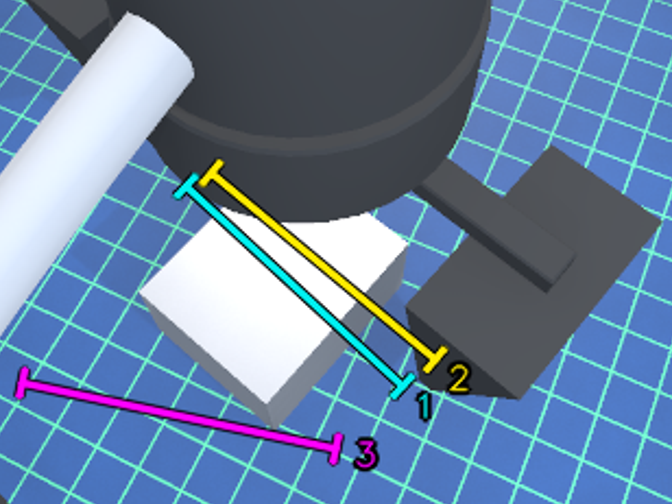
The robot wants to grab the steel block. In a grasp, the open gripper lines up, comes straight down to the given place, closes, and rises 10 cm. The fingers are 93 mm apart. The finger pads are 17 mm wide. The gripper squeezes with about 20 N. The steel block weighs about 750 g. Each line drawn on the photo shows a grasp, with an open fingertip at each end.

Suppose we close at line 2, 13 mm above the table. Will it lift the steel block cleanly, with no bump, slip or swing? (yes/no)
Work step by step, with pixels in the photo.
Open fingertips: (211, 173) and (435, 359)
Way in: clear.
The fingers overlap it by 20 mm from their tips.
Width at the pads: 48 mm
Once gripped, the pads press on it head-on.
Weight: about 750 g
Center of mass: (278, 288), 15 mm horizontally from the middle of where it's gripped
The pads can hold that.
Answer: yes
